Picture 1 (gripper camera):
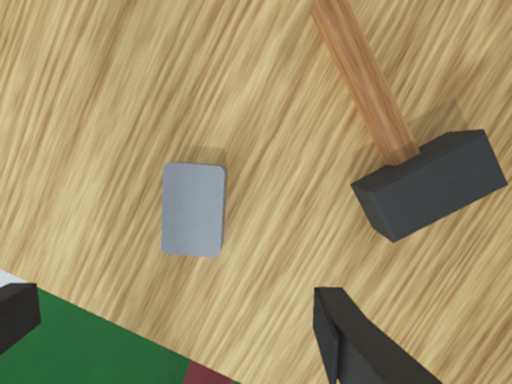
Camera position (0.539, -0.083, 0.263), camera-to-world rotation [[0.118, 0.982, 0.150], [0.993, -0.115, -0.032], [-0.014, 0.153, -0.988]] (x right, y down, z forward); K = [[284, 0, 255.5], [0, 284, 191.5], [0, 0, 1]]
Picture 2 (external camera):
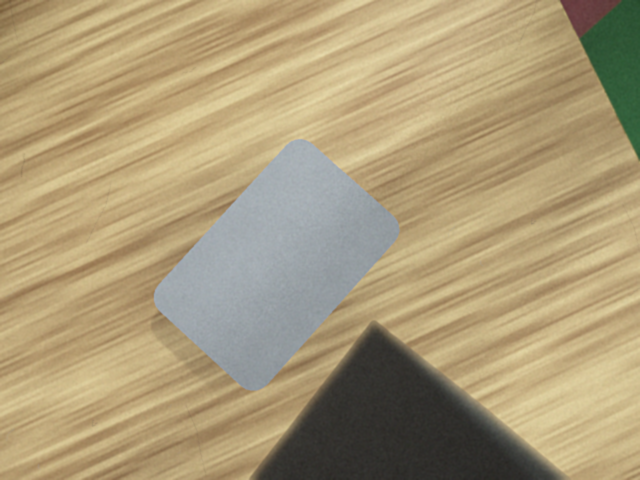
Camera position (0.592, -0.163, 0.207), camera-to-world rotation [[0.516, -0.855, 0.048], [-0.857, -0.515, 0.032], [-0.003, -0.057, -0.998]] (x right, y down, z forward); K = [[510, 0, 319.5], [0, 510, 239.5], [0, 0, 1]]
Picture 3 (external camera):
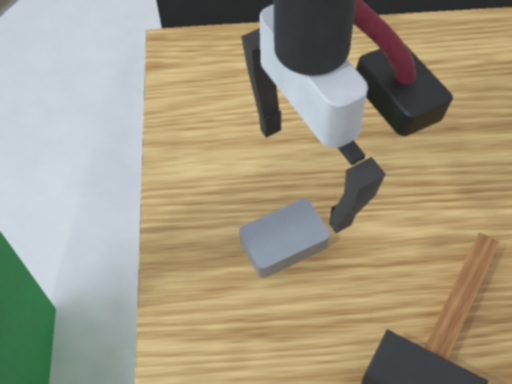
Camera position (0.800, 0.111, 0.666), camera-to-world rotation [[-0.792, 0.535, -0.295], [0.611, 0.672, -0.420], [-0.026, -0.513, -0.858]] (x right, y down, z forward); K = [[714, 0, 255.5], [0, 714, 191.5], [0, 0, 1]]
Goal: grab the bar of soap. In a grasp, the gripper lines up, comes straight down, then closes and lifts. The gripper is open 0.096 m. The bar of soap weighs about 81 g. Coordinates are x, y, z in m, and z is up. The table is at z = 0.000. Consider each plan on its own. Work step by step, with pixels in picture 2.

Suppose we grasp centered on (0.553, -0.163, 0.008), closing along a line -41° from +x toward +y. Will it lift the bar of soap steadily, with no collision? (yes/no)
Open fingertips: (152, 394) and (389, 317)
Their height above the table: 0.008 m
Way in: clear.
The fingers overlap it by 0.016 m from their tips.
They meet a corner or a slope.
That's too steep for friction to hold.
Answer: no

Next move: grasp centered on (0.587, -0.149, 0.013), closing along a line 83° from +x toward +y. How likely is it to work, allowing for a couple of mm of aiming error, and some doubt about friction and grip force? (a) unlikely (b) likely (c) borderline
Open fingertips: (186, 184) and (383, 341)
Their height above the table: 0.013 m
Way in: clear.
The fingers overlap it by 0.011 m from their tips.
Width at the pads: 0.052 m
Once gripped, the pads press on it head-on.
Weight: about 81 g
Center of mass: (279, 263), 0.001 m horizontally from the middle of where it's gripped
The pads can hold that.
Answer: b

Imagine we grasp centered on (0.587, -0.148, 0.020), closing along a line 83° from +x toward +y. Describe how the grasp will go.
Open fingertips: (177, 179) and (382, 342)
Their height above the table: 0.020 m
Way in: clear.
The fingers overlap it by 0.004 m from their tips.
Width at the pads: 0.052 m
Once gripped, the pads press on it head-on.
Weight: about 81 g
Center of mass: (279, 263), 0.001 m horizontally from the middle of where it's gripped
The pads can hold that.
Answer: It's held firmly, and lifts cleanly.

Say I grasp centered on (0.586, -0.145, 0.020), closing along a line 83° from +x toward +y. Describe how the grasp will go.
Open fingertips: (170, 178) and (374, 340)
Their height above the table: 0.020 m
Way in: clear.
The fingers overlap it by 0.004 m from their tips.
Width at the pads: 0.052 m
Once gripped, the pads press on it head-on.
Weight: about 81 g
Center of mass: (279, 263), 0.000 m horizontally from the middle of where it's gripped
The pads can hold that.
Answer: It's held firmly, and lifts cleanly.

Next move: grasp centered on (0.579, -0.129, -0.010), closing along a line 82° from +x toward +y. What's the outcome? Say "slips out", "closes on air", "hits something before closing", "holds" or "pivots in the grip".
Open fingertips: (151, 182) and (325, 325)
Their height above the table: -0.010 m
Way in: a finger hits the table at (130, 190).
Answer: hits something before closing
